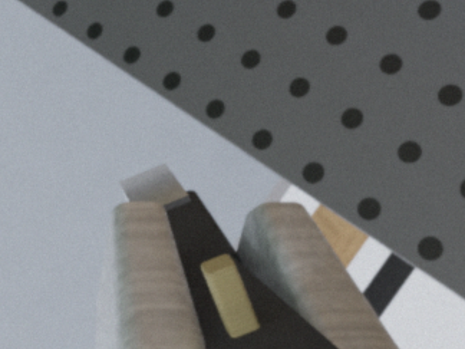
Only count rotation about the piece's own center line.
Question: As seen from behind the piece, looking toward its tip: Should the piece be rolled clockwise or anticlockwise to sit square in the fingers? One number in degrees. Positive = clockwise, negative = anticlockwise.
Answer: 23
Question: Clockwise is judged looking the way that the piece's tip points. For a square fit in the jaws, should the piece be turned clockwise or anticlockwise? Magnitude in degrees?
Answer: 23 degrees clockwise
